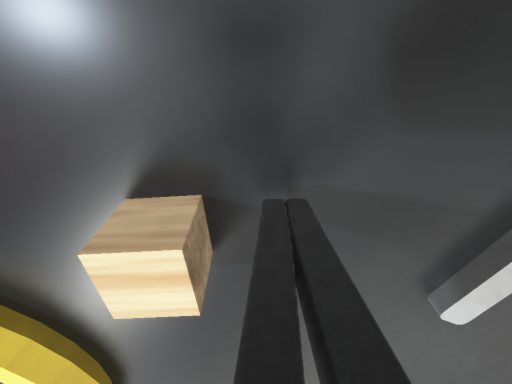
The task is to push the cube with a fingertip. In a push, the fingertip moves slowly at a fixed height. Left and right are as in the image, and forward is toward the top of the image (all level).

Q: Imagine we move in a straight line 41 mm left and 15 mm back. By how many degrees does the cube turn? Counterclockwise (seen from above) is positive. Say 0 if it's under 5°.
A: 0

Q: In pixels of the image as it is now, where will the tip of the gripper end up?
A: (179, 246)

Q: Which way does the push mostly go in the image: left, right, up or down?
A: left
